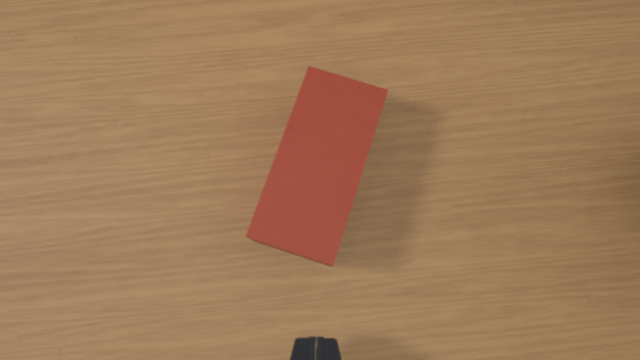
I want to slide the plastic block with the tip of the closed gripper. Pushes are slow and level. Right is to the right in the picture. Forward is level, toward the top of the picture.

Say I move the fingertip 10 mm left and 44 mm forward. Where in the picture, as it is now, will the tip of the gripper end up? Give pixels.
[288, 216]

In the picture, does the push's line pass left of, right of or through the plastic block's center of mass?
Left of it

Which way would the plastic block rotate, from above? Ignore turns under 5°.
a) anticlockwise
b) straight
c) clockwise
c
